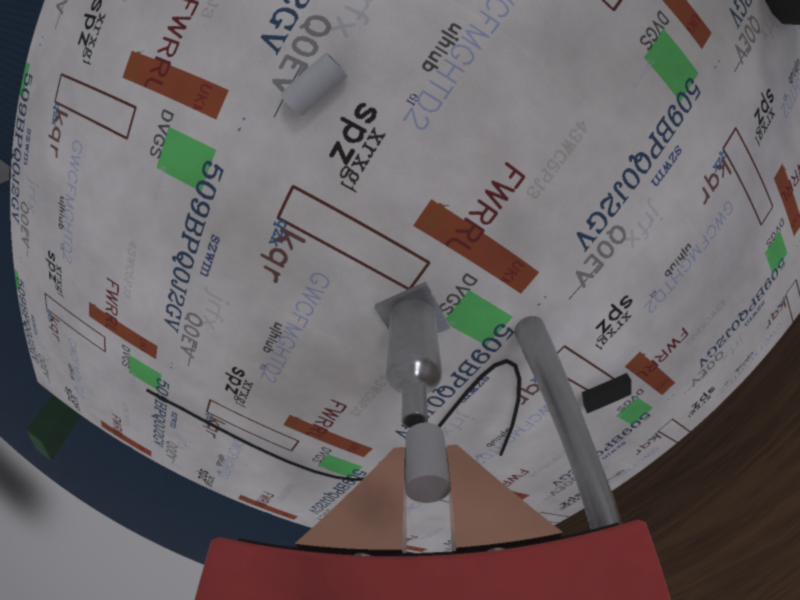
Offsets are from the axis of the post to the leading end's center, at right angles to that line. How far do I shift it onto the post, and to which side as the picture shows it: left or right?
4 mm to the left

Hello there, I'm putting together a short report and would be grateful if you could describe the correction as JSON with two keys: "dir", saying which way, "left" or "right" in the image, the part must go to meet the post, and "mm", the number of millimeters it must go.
{"dir": "left", "mm": 4}

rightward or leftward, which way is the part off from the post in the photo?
rightward

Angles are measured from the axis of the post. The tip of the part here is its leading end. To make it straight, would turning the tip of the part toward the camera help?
Yes
